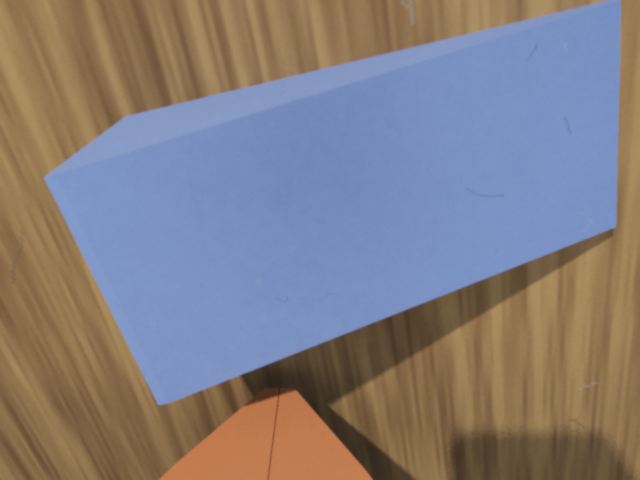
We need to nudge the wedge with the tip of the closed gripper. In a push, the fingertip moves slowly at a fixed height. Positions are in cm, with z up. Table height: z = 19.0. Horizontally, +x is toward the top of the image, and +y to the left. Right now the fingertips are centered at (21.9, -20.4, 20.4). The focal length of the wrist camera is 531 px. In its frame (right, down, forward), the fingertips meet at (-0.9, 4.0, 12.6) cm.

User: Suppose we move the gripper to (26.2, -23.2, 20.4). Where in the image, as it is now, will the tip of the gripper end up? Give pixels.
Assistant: (413, 247)

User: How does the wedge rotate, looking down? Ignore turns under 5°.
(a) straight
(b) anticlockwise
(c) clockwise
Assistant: b

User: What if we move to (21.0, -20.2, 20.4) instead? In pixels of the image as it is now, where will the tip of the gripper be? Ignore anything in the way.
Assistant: (273, 434)
